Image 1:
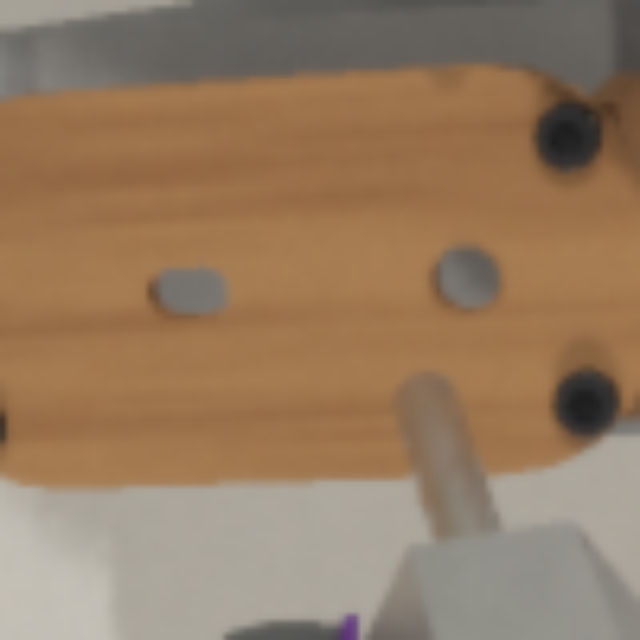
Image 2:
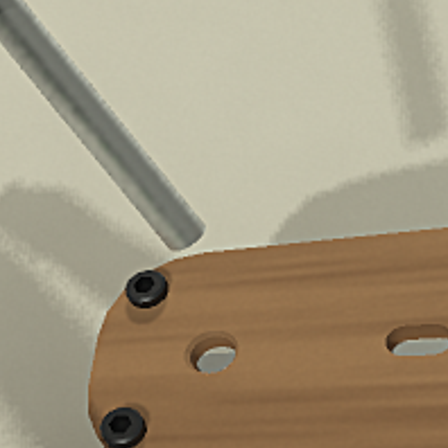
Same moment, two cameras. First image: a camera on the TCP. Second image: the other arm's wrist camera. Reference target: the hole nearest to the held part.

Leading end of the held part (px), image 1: (425, 401)
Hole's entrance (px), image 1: (464, 280)
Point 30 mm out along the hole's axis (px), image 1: (385, 361)
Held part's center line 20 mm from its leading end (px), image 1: (464, 525)
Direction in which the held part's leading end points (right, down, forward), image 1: [-0.17, -0.41, 0.89]
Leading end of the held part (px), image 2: (187, 236)
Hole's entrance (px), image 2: (211, 352)
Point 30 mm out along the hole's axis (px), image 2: (114, 184)
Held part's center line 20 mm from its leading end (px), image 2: (80, 105)
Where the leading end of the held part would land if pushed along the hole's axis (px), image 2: (225, 307)
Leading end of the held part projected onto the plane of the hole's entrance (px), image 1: (458, 363)
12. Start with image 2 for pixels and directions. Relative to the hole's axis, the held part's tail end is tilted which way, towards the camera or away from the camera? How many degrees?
19.0° away
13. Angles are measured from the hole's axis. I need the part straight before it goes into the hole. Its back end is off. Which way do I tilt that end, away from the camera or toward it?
Toward the camera.
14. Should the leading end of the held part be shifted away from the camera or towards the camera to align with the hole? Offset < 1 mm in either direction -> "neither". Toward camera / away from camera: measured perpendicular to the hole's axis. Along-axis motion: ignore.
Towards
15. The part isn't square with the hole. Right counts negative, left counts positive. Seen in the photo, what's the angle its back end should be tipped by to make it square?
-8.9°
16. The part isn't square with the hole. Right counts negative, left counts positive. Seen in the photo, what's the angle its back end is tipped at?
8.9°
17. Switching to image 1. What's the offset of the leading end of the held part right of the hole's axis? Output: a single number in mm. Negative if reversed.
-1
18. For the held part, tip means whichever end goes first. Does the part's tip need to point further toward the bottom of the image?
Yes
